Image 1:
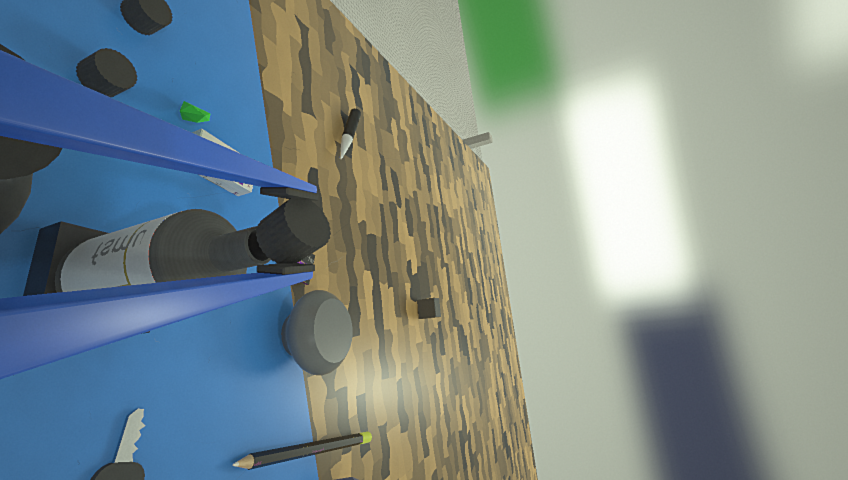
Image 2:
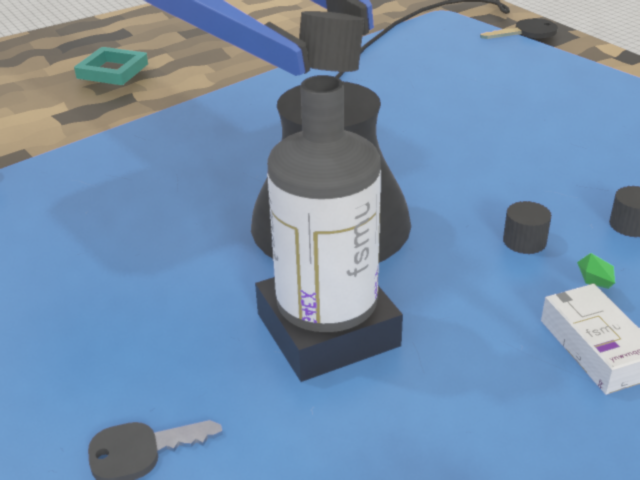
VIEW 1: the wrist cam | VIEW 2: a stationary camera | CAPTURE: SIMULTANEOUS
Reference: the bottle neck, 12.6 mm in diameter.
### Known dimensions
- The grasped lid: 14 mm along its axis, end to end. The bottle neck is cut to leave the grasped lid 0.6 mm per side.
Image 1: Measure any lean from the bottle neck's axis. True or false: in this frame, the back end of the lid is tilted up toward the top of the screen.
True
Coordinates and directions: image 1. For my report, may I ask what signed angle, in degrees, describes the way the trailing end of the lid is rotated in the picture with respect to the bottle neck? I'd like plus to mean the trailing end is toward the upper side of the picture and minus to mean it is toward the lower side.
+16.1°
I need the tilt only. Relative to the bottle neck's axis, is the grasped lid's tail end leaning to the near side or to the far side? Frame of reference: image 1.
near side
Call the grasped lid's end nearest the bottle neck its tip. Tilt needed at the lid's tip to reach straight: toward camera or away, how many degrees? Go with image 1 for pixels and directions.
Toward, 4.6°
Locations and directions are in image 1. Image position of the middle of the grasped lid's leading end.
[280, 240]
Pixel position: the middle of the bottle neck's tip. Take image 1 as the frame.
[260, 245]
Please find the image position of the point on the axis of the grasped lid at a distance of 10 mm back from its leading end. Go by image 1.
[300, 227]
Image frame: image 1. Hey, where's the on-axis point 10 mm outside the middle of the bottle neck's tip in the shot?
[284, 239]
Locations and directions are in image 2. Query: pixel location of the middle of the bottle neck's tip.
[322, 83]
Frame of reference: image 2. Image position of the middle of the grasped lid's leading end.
[327, 66]
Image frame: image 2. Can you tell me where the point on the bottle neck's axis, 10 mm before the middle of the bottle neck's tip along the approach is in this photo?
[321, 51]
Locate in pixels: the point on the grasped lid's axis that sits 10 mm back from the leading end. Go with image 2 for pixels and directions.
[331, 29]
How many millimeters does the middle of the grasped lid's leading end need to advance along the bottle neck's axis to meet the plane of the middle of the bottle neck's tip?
6 mm
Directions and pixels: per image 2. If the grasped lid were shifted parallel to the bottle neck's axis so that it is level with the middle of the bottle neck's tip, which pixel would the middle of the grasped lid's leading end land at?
[328, 86]
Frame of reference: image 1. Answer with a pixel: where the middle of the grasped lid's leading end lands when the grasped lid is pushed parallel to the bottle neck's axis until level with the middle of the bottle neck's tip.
[266, 244]
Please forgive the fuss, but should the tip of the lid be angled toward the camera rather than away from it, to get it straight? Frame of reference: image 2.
No
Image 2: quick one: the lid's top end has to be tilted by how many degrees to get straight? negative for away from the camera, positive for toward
+15.2°
